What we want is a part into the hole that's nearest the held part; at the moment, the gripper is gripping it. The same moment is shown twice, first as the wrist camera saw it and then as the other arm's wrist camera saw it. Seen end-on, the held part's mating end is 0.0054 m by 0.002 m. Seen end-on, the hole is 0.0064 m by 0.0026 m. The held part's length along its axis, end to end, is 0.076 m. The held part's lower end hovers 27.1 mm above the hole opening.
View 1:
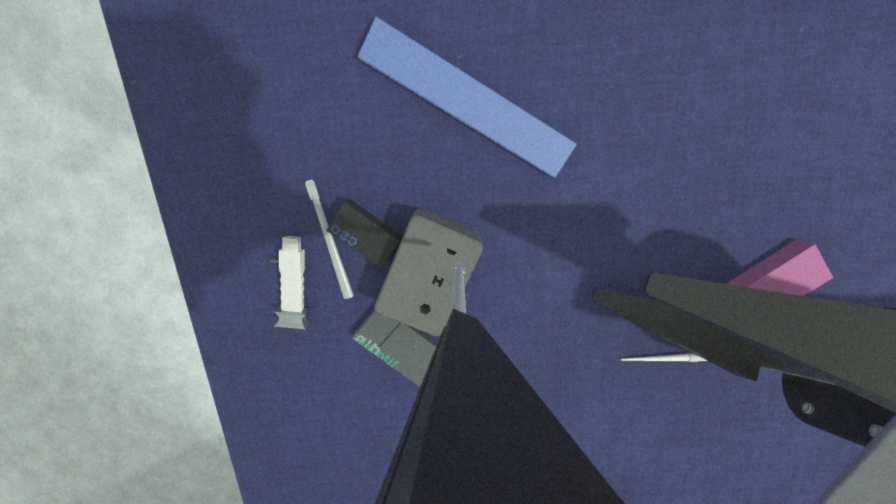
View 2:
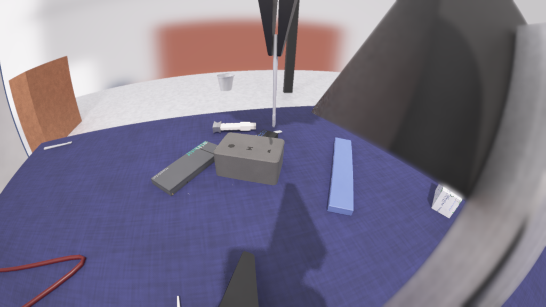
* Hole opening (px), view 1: (451, 252)
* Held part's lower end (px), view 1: (459, 263)
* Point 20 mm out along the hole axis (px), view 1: (451, 263)
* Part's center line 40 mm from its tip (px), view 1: (458, 298)
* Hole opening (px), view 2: (269, 151)
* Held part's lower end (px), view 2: (273, 126)
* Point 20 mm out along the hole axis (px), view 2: (270, 131)
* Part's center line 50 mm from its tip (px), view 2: (275, 67)
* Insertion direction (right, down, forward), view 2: [-0.05, 0.84, 0.55]
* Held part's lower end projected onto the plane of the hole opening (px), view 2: (272, 153)
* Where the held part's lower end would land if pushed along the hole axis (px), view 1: (458, 248)
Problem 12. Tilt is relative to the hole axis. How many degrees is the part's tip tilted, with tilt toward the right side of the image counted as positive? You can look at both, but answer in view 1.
1.9°
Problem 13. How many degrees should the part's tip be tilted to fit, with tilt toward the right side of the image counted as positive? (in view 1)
-1.9°
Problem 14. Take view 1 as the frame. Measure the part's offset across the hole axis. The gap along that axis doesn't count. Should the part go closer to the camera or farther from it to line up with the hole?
Farther
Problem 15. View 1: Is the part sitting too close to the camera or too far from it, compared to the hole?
Too close
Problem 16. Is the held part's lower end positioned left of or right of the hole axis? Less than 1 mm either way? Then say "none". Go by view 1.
Right
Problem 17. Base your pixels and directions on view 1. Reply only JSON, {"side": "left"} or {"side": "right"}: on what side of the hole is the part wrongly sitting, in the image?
{"side": "right"}
